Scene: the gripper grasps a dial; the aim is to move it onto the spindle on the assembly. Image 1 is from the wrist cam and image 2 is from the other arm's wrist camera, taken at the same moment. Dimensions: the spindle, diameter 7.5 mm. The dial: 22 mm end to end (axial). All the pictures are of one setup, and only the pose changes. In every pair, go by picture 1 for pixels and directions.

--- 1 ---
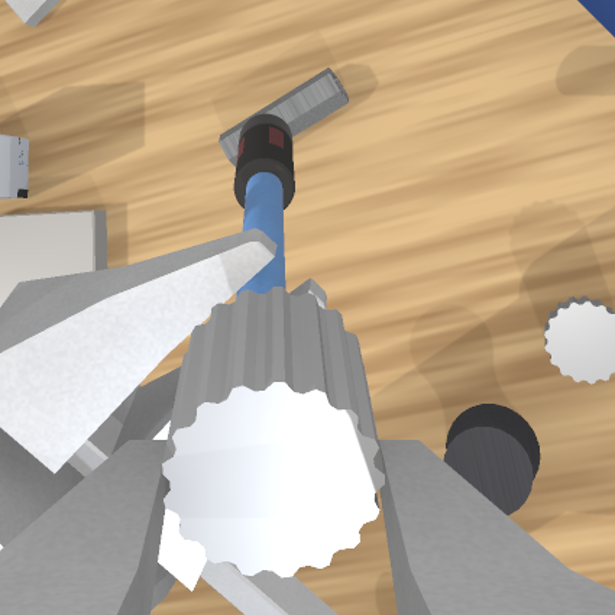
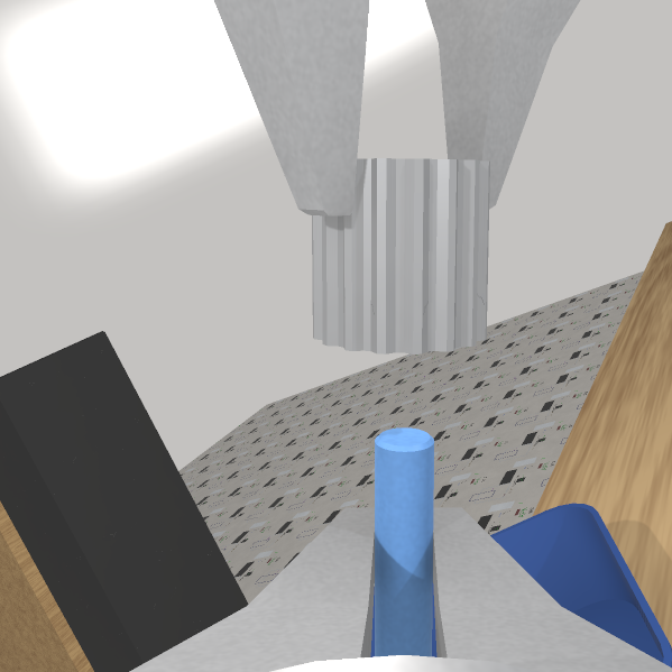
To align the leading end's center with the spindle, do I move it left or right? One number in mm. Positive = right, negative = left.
-1.8
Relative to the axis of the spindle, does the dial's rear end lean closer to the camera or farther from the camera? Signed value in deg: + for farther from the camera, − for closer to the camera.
0
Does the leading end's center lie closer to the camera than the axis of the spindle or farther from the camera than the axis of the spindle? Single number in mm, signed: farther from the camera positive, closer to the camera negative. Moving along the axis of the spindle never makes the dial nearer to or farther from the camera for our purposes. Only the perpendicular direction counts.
-2.8
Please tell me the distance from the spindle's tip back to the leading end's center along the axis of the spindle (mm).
12.5 mm

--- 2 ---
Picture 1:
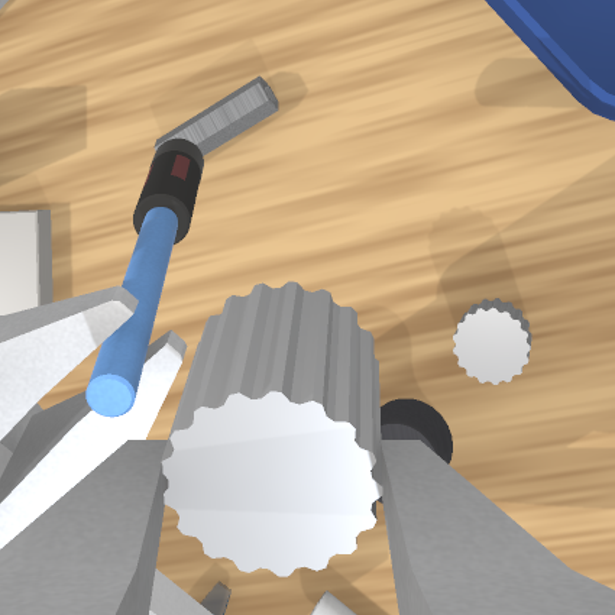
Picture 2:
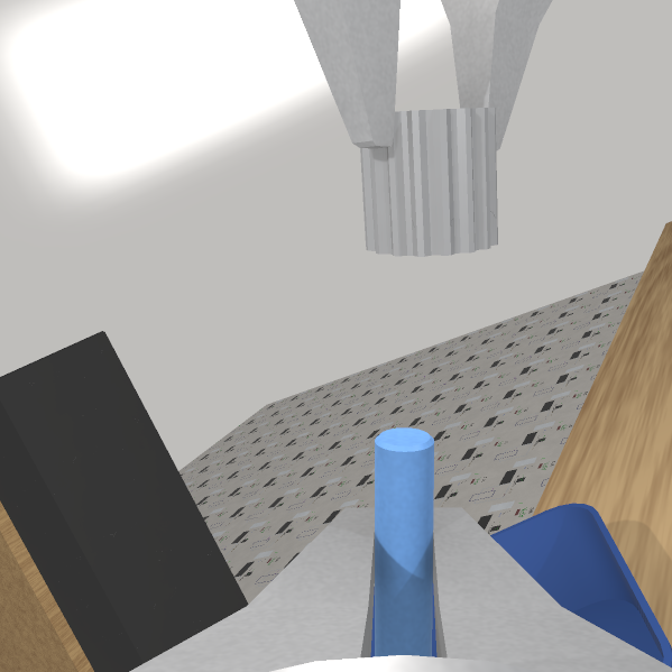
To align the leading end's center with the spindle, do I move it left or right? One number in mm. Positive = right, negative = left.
-23.0
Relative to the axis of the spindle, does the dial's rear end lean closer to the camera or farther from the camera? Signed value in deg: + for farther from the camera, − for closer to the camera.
2
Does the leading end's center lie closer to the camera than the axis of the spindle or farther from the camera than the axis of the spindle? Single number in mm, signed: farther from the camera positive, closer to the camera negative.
-23.6
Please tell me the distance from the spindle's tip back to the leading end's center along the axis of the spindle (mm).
21.6 mm
